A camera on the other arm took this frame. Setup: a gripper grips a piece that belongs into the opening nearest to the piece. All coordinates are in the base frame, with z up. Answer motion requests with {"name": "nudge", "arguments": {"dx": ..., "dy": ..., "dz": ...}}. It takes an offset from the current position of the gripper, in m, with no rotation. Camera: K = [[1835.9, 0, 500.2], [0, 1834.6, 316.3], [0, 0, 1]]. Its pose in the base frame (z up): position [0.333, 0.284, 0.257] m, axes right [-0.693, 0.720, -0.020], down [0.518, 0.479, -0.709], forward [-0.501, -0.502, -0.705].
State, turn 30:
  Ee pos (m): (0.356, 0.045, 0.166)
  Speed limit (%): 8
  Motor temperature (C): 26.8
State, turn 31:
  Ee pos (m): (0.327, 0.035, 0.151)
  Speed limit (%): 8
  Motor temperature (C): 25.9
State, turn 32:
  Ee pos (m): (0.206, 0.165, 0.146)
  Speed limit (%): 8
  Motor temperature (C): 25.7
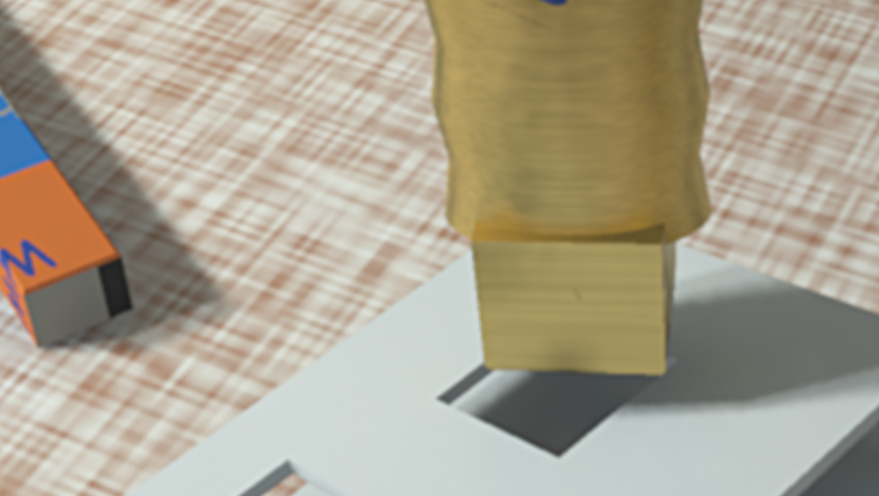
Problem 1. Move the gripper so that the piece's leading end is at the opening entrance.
{"name": "nudge", "arguments": {"dx": 0.004, "dy": -0.001, "dz": -0.010}}
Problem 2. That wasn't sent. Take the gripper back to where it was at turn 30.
{"name": "nudge", "arguments": {"dx": 0.150, "dy": -0.120, "dz": 0.020}}
